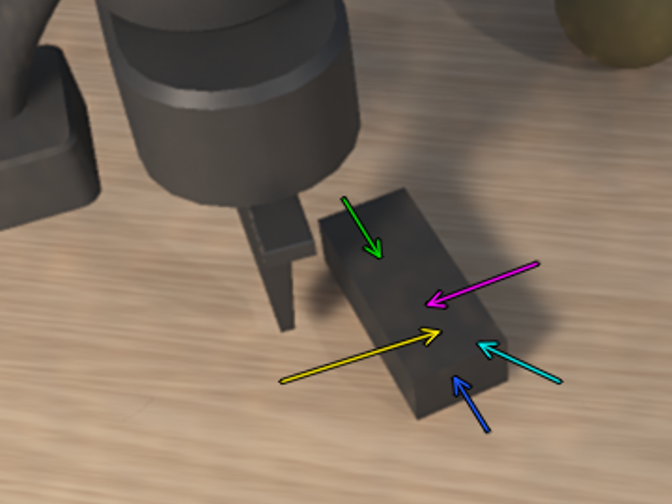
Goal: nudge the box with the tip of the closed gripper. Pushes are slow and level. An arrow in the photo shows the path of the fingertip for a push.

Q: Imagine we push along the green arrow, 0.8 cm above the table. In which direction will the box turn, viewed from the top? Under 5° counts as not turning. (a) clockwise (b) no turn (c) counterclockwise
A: b
